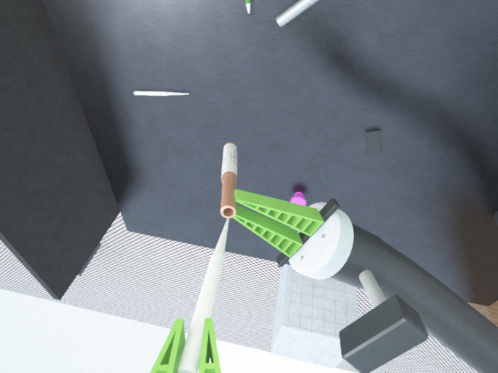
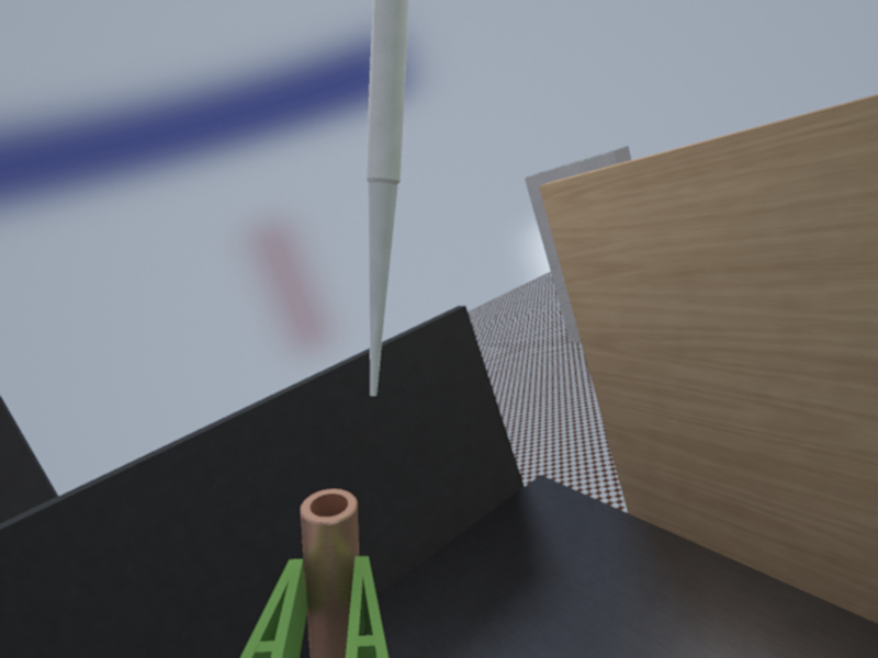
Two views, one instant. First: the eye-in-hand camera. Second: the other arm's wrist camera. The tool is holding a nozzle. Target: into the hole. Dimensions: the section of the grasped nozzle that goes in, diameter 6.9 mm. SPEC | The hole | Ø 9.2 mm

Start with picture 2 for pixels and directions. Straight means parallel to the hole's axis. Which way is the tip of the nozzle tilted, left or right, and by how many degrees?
Left, 4 degrees
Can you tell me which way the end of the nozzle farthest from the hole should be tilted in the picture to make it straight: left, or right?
Left
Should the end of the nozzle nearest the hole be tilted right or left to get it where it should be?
right
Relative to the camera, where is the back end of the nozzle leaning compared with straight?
Away from the camera
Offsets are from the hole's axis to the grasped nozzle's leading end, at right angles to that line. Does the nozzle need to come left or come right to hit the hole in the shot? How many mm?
Left, 11.4 mm
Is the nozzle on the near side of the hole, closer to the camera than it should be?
No
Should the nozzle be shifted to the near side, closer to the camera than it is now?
Yes
